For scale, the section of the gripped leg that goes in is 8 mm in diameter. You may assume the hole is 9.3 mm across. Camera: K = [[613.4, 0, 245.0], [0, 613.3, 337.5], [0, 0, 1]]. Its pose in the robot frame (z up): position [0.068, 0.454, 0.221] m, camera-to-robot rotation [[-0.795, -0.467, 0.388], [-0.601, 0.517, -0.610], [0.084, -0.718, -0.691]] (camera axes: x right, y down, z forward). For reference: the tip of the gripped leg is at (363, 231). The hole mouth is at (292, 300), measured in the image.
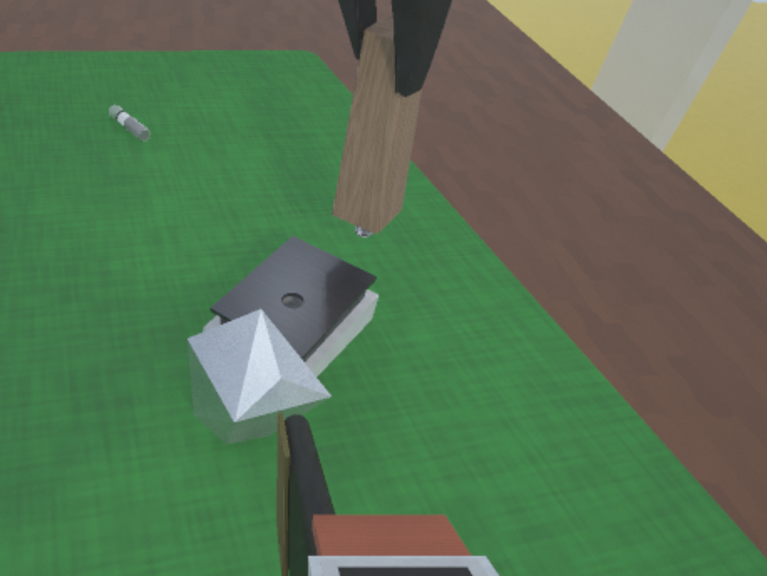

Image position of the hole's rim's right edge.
(304, 302)

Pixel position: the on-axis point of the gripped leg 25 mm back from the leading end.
(371, 183)

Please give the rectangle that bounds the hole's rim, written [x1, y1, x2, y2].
[281, 292, 304, 308]

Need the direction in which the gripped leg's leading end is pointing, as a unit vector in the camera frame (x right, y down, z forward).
[0.01, 0.66, 0.75]

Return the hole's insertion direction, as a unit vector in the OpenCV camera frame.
[-0.03, 0.66, 0.75]

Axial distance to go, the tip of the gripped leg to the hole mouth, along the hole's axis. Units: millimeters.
8.2 mm

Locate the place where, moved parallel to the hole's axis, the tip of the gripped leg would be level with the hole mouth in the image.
(360, 246)

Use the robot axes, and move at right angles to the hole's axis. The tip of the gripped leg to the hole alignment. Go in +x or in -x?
+x

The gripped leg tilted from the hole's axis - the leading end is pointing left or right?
right

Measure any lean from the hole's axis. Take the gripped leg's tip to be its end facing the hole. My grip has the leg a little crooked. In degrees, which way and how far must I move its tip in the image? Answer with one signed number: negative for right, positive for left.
2°

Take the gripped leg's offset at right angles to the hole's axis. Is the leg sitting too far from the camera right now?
Yes

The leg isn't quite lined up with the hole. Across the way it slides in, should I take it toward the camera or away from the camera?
toward

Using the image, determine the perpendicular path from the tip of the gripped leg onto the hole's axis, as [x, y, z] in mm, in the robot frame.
[4.3, 47.1, -4.6]

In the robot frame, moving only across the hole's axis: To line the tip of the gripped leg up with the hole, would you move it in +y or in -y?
+y

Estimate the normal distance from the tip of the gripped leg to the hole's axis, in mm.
47.5
